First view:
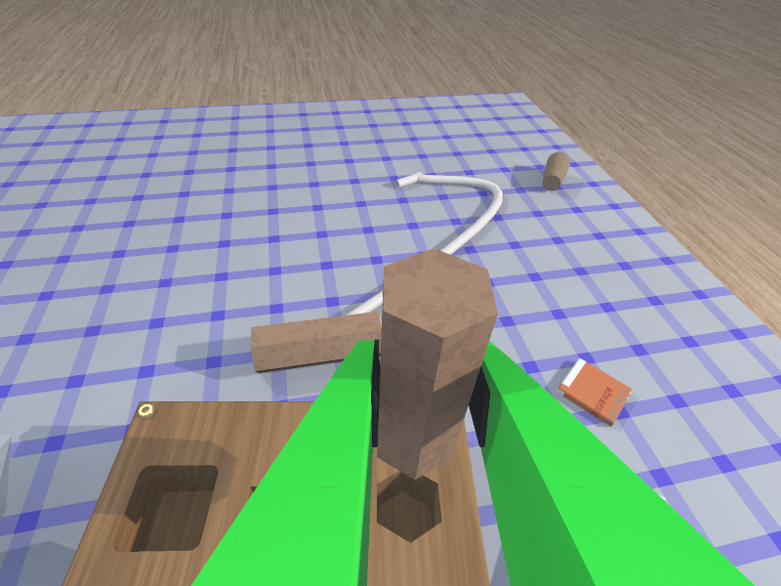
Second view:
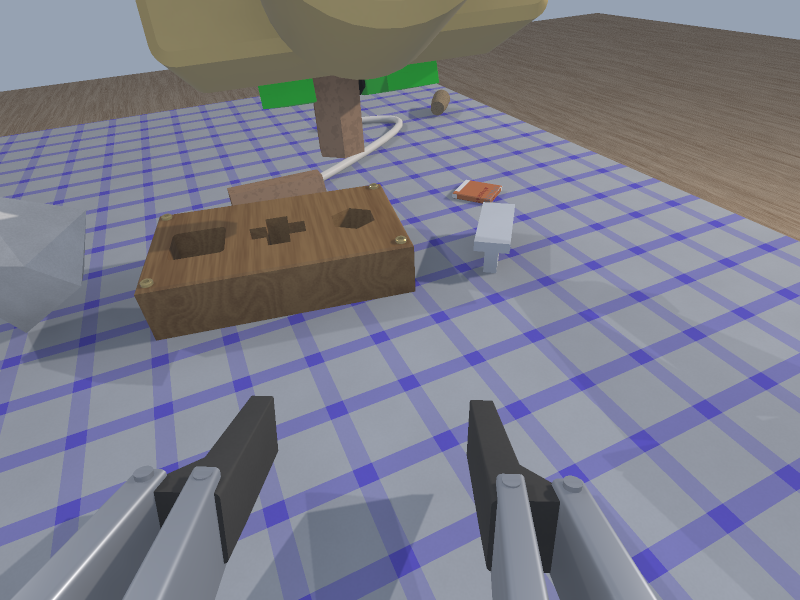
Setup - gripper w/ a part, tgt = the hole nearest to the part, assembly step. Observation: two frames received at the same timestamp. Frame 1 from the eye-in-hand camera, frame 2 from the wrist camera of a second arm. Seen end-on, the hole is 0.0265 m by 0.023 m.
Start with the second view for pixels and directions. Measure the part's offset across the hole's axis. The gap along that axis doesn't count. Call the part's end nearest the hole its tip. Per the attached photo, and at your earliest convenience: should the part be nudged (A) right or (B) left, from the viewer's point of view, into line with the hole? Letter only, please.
A

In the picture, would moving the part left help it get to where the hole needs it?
No

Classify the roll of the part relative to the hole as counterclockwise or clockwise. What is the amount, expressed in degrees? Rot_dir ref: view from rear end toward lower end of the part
clockwise, 1°

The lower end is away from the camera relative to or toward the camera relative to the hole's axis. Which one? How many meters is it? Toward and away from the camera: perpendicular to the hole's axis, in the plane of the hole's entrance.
away, 0.006 m

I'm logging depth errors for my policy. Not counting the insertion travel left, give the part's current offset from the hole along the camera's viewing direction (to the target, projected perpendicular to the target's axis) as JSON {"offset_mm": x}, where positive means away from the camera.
{"offset_mm": 6}
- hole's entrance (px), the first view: [408, 502]
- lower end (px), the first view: [413, 437]
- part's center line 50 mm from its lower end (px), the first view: [430, 337]
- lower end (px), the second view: [342, 149]
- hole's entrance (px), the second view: [352, 218]
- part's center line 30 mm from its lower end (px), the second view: [334, 90]
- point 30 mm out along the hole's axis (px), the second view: [346, 167]
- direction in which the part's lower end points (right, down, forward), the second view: [0.04, 0.79, 0.61]
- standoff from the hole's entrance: 0.038 m
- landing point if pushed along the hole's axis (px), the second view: [349, 213]
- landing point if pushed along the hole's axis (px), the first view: [405, 484]
